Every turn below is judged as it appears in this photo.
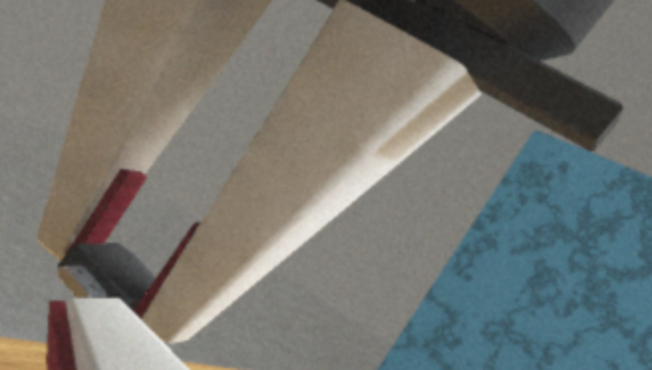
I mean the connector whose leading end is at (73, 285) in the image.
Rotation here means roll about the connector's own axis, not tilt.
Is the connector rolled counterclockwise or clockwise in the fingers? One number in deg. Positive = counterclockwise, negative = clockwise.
-10
